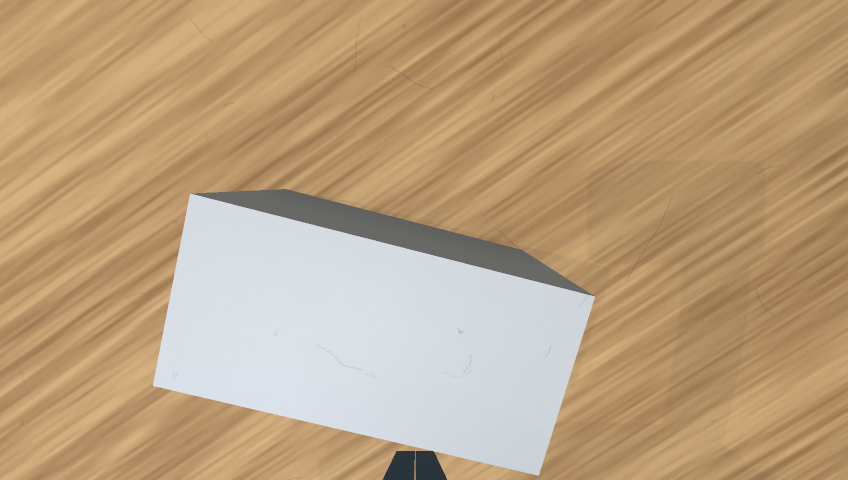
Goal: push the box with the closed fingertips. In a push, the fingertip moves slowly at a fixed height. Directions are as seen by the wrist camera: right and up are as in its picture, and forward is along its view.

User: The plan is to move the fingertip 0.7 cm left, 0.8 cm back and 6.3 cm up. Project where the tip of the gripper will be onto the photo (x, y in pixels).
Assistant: [389, 246]

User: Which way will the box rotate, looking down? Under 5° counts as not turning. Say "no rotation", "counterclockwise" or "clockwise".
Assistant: counterclockwise

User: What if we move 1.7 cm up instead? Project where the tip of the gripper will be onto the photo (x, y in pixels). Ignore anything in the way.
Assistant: [415, 401]

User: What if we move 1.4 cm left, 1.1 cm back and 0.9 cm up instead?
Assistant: [362, 446]

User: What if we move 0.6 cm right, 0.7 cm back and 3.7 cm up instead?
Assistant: [435, 338]
